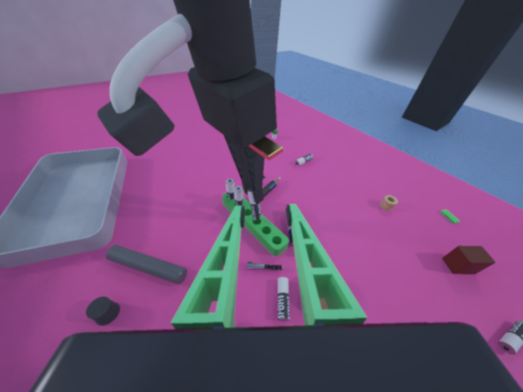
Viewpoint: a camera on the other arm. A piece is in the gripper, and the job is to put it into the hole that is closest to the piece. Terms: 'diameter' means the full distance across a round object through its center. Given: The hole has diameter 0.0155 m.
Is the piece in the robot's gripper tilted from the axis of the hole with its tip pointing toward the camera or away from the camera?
toward
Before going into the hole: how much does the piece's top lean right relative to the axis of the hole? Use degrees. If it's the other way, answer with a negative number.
-10.7
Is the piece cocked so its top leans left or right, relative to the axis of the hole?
left
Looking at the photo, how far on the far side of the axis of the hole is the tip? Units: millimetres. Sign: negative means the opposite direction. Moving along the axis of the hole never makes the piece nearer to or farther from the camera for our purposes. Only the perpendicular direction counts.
0
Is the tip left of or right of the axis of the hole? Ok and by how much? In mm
0 mm
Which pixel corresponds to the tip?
[257, 217]
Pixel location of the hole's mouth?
[256, 220]
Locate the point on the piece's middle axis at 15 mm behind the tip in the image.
[255, 209]
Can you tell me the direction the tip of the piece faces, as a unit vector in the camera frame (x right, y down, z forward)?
[0.12, 0.84, 0.52]
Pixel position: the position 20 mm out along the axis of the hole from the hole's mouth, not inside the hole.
[257, 212]
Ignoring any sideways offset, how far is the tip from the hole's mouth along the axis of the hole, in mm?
Can't tell exactly at this size: roughly 0 to 33 mm. A closer look would settle it.
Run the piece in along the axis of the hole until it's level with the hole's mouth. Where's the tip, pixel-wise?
[256, 220]
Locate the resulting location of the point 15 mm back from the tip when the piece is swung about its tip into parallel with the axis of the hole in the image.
[257, 211]
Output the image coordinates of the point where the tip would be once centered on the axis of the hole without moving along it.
[256, 217]
